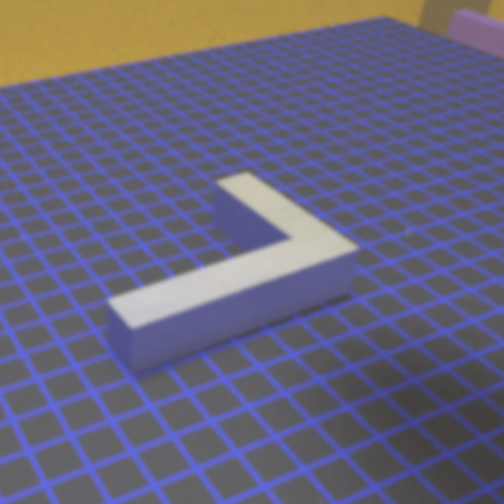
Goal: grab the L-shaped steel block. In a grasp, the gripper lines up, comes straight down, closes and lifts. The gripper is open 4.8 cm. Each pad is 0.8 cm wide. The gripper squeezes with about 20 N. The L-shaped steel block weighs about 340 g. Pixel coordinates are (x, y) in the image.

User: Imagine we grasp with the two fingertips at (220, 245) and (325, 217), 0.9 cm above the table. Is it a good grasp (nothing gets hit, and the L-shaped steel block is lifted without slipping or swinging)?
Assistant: Yes.
